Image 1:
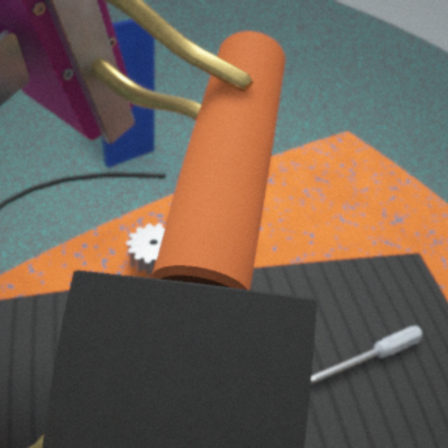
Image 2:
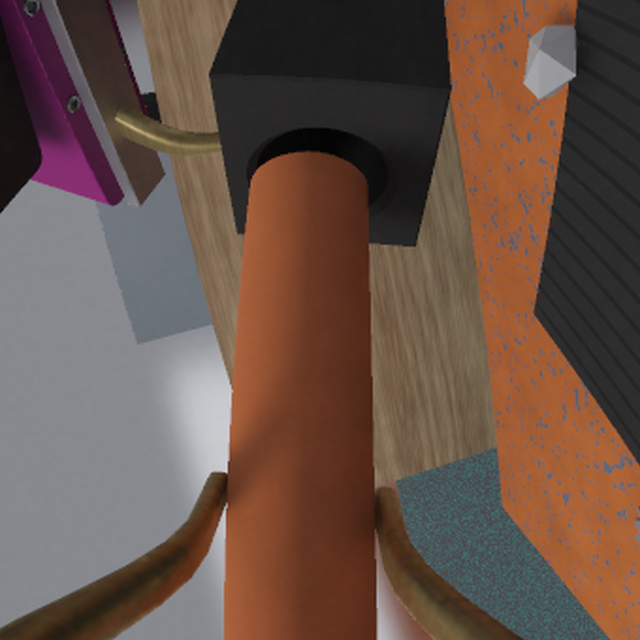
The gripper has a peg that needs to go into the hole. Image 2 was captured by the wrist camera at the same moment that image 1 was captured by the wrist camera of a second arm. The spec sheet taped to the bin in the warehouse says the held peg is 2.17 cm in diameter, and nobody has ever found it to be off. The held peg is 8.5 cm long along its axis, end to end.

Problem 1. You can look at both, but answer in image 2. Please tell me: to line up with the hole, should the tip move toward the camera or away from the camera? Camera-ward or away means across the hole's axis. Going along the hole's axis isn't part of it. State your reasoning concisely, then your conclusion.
Image 2: tip at [309, 184], hole at [321, 181]
Image 1: tip at [198, 293], hole at [208, 310]
Let g be the gap along the axis, d the offset away from image 2's camera, and s the offset to the right in image 2
s ≈ -2.2 mm
In image 2 it looks 0.7 mm out along the axis: 0.75 g + 0.66 d + 0.01 s = 0.7
In image 1 it looks -2.6 mm across the axis (right is positive): 0.99 d + 0.13 s = -2.6
Solving: g = 3.0 mm, d = -2.3 mm
=> away
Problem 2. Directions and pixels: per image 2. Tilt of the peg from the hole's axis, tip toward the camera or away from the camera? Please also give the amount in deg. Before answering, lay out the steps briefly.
If it were straight, the peg would be seen about 49° from end-on
It's seen about 52° from end-on
Its back end leans 52 - 49 = 3° away from the camera, so its tip points toward the camera
=> toward, 3 degrees
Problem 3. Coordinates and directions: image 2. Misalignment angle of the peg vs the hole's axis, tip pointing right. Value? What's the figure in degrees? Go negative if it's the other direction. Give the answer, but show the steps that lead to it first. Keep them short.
Tip at [309, 184]
50 mm back along its center line: [301, 456]
If it were straight, that would be at [276, 450]
The difference has a component of 25.6 px right
At about 6.81 px/mm, that's 25.6 / 6.81 = 3.8 mm
Its back end leans asin(3.8 / 50) = 4° that way, so its tip points left
=> -4
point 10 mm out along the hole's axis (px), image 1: [214, 268]
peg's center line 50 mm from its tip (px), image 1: [235, 126]
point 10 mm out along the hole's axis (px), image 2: [316, 223]
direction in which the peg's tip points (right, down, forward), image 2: [-0.02, -0.91, 0.42]
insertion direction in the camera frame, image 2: [0.05, -0.88, 0.47]
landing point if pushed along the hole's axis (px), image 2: [310, 172]
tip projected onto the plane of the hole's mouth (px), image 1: [196, 306]
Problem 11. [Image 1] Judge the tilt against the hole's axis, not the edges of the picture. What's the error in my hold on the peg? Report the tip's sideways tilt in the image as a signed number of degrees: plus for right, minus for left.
-4°
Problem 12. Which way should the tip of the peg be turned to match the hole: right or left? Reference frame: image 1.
Right
